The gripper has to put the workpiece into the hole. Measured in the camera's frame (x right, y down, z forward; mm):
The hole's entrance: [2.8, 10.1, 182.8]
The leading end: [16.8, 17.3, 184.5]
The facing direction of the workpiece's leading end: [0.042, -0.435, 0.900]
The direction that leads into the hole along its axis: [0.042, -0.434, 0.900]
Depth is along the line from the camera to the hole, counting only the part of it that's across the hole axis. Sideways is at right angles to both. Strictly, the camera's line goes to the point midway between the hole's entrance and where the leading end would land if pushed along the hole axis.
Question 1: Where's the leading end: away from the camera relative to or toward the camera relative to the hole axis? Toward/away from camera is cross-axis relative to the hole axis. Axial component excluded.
away

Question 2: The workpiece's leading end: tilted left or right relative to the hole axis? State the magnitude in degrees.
0°

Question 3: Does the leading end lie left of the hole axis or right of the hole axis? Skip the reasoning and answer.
right
